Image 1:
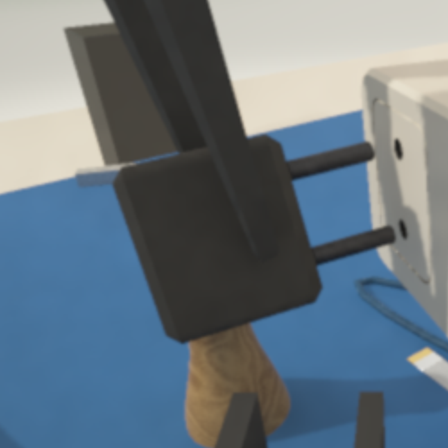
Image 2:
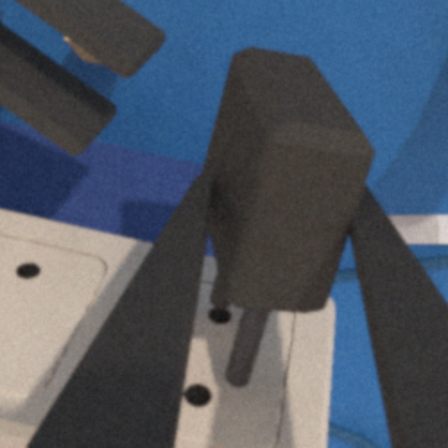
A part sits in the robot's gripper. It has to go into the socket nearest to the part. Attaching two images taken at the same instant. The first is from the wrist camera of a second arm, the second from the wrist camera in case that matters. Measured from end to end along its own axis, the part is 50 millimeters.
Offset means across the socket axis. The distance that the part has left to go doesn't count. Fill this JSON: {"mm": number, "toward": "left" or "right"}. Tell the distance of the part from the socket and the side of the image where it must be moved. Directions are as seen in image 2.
{"mm": 3, "toward": "left"}

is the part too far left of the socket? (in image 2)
no

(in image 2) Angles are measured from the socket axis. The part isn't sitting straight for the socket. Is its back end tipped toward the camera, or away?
Away

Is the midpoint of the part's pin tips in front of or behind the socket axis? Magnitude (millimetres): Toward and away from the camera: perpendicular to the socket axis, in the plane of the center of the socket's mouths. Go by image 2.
Behind, 1 mm

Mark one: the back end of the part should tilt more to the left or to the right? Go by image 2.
left

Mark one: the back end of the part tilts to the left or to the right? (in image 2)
right

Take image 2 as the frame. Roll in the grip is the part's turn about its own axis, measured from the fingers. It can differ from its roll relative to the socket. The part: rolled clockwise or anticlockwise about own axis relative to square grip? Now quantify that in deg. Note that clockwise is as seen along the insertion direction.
Anticlockwise, 12.6°

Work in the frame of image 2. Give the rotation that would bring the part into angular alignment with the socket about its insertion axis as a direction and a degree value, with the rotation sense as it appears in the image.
clockwise 19.0 deg

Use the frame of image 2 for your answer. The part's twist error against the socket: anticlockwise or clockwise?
The twist error is anticlockwise.

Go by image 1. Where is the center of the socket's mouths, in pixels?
[400, 190]

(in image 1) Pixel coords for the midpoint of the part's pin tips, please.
[382, 192]

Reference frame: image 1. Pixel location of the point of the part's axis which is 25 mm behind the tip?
[270, 223]

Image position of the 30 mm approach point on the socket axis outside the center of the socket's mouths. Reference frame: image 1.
[263, 219]

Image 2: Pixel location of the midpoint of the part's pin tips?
[227, 339]

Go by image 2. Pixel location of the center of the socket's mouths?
[209, 352]

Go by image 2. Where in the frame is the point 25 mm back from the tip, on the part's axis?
[261, 218]

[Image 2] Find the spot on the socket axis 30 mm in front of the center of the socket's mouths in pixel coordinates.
[233, 213]

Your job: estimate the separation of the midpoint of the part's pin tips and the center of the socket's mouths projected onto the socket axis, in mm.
3 mm

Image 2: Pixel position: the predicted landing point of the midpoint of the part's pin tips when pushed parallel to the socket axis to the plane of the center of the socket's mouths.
[224, 352]

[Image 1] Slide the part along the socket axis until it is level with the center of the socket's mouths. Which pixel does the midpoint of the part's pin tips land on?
[396, 189]
